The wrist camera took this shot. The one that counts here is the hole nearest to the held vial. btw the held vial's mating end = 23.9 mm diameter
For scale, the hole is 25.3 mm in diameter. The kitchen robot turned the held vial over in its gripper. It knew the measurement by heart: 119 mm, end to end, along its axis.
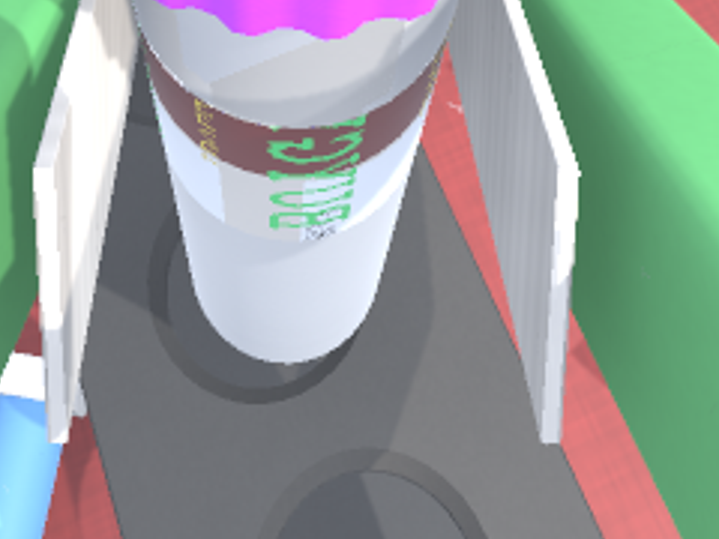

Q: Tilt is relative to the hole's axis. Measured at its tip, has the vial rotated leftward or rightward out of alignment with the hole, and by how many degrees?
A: Leftward, 3°
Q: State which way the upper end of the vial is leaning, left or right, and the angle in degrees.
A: Right, 3 degrees
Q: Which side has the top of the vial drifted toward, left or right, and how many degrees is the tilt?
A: Right, 3°
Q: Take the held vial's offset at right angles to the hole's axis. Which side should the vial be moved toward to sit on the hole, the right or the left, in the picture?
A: left
